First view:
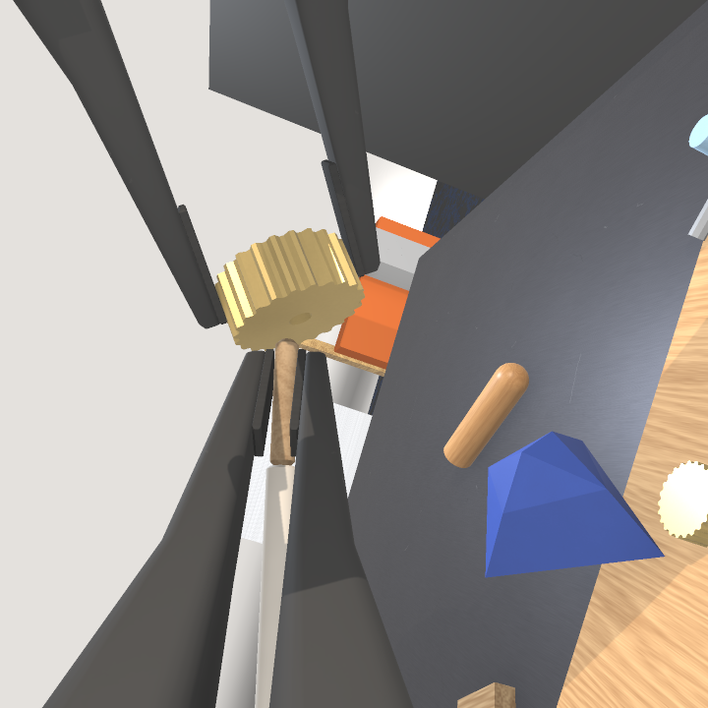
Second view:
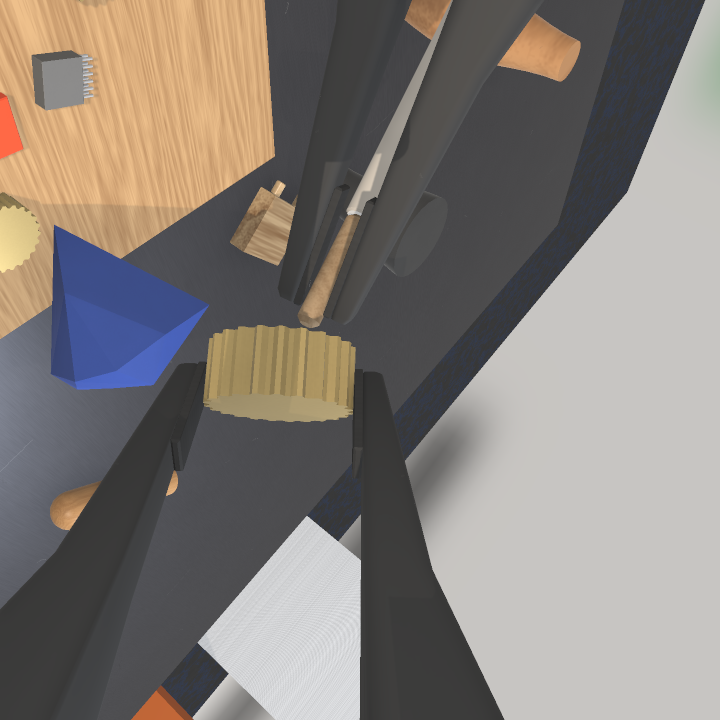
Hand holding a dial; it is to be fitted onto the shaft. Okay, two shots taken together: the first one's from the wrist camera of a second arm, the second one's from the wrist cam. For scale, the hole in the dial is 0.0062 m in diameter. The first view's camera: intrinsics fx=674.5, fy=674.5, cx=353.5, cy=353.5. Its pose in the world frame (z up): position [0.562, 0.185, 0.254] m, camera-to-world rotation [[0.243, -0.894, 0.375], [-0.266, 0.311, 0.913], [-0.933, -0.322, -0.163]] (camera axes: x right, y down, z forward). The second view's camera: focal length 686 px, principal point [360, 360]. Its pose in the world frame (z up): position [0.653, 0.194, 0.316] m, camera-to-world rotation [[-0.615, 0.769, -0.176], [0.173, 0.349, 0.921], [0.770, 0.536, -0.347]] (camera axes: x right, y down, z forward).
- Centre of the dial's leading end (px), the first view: [300, 318]
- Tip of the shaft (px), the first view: [287, 340]
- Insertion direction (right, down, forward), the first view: [-0.01, 0.95, -0.32]
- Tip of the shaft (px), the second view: [306, 324]
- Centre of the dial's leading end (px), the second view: [283, 347]
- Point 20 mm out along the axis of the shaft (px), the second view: [270, 397]
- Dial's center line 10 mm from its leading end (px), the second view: [280, 387]
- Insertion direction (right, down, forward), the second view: [0.41, -0.88, 0.26]
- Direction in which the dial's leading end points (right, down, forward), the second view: [0.04, -0.97, 0.26]
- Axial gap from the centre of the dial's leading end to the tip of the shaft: 7.0 mm
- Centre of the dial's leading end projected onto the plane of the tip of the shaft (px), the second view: [295, 322]
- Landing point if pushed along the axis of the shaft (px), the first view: [299, 344]

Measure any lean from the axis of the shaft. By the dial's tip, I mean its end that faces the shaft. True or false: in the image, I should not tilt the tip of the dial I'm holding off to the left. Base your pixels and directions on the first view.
False

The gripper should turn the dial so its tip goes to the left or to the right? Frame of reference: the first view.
So the tip goes to the left.

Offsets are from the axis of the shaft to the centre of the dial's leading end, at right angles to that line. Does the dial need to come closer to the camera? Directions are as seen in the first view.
Yes.

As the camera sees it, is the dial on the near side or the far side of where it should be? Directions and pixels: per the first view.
the far side

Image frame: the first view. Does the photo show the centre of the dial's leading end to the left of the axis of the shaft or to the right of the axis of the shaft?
Right

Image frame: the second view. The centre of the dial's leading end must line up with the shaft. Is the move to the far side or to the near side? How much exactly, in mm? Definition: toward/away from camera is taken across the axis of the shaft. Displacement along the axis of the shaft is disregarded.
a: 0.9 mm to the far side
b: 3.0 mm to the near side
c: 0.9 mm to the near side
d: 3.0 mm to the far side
b

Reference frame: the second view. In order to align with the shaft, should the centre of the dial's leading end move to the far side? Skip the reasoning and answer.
No
